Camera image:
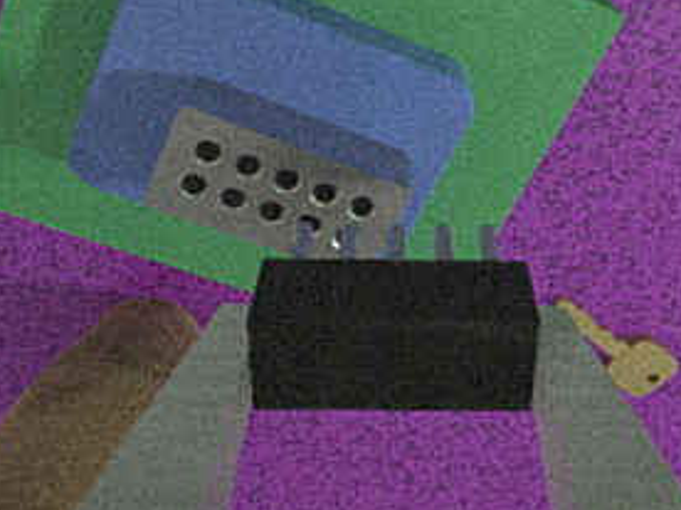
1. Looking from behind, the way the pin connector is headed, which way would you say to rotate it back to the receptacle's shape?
Clockwise.
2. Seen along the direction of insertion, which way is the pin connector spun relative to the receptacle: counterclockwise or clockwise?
It's spun counterclockwise.
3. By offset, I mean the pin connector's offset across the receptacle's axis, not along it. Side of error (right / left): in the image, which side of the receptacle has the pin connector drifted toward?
Right
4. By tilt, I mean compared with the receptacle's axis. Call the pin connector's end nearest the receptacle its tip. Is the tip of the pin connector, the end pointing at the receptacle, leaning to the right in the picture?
Yes
